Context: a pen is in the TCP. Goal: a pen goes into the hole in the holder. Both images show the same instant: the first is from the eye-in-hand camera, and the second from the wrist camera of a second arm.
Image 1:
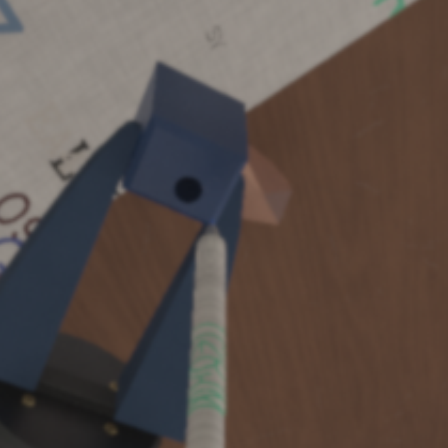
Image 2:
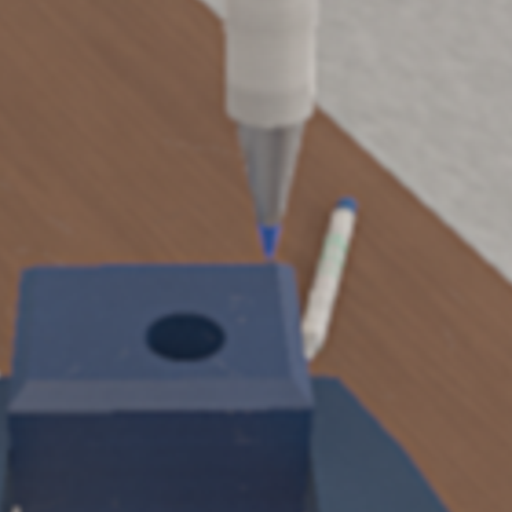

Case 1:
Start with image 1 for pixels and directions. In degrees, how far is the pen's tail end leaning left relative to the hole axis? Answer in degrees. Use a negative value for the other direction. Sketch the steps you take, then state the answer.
Leading end at (211,221)
50 mm back along its center line: (209,306)
If it were straight, that would be at (212,315)
The difference has a component of 3.5 px left
At about 3.72 px/mm, that's 3.5 / 3.72 = 0.9 mm
Its tail end leans asin(0.9 / 50) = 1° that way, so its leading end points right
Final answer: 1

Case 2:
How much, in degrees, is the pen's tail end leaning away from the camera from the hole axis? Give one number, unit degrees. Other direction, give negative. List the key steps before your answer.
Leading end at (211,221)
50 mm back along its center line: (209,306)
If it were straight, that would be at (212,315)
The difference has a component of 8.3 px toward the camera
At about 3.14 px/mm, that's 8.3 / 3.14 = 2.6 mm
Its tail end leans asin(2.6 / 50) = 3° that way, so its leading end points away from the camera
Final answer: -3

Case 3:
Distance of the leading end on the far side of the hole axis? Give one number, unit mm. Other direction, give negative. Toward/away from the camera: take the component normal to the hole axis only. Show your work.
Image 1: leading end at (211,221), hole at (188,189)
Image 2: leading end at (268,255), hole at (185,336)
Let g be the gap along the axis, d the offset away from image 1's camera, and s the offset to the right in image 1
s ≈ 7.5 mm
In image 1 it looks 8.7 mm out along the axis: 0.46 g + 0.89 d - 0.03 s = 8.7
In image 2 it looks 8.6 mm out along the axis: 0.79 g - 0.55 d + 0.27 s = 8.6
Solving: g = 11.3 mm, d = 4.2 mm
Final answer: 4.2

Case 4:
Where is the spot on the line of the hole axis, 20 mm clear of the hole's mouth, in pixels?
(187,222)

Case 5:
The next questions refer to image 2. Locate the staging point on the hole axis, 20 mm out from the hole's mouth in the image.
(187,180)

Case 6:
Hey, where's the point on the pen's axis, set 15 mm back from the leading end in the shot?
(269,125)

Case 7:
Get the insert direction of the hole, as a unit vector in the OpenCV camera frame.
[0.01, 0.76, 0.65]

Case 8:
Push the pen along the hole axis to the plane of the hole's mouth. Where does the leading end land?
(264,340)

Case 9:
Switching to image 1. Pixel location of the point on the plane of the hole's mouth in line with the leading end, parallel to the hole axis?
(211,203)

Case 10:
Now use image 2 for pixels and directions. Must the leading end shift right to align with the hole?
No

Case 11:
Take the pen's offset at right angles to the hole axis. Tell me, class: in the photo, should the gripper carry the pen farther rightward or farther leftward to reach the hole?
It should carry it farther leftward.
